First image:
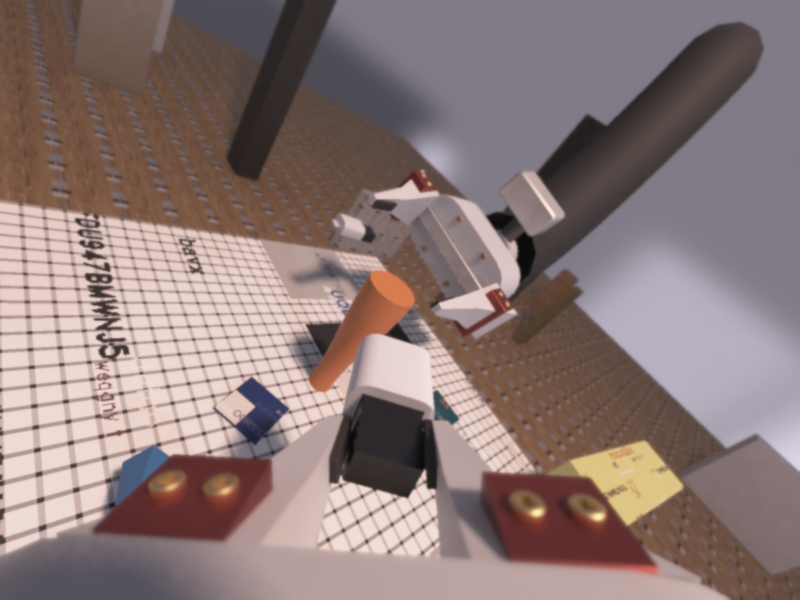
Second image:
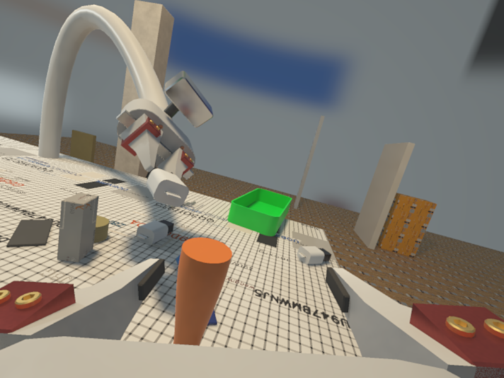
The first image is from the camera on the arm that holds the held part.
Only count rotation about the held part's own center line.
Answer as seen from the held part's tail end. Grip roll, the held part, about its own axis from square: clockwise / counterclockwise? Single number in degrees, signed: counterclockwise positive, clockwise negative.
-18
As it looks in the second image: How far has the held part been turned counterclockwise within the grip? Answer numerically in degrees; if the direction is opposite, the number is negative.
+18
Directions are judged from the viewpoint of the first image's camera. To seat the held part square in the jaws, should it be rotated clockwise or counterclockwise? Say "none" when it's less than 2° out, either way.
Counterclockwise
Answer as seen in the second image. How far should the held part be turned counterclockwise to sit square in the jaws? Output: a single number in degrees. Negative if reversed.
-18
